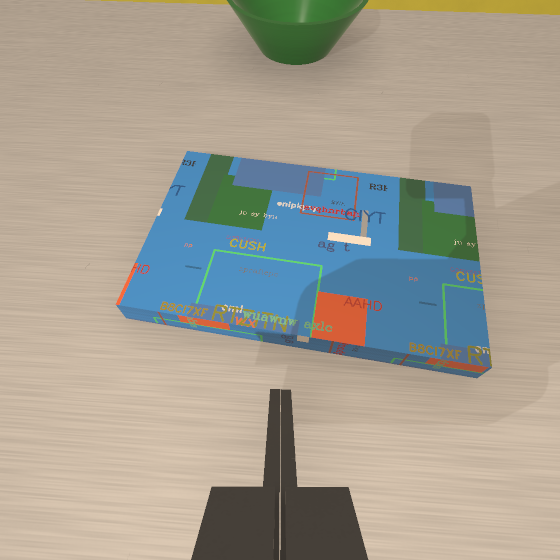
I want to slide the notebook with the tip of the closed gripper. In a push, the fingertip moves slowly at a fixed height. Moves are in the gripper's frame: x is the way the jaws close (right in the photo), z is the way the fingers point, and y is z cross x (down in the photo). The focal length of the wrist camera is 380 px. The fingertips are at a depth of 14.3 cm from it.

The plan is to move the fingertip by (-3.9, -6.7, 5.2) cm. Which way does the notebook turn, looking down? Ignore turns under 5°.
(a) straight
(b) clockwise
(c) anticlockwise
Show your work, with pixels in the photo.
The push goes from (280, 410) to (202, 232).
In the photo, it goes mostly up.
The center of mass is at (310, 247).
The push's line passes left of the center of mass.
Pushing up, left of the center of mass, turns it clockwise.
Answer: b
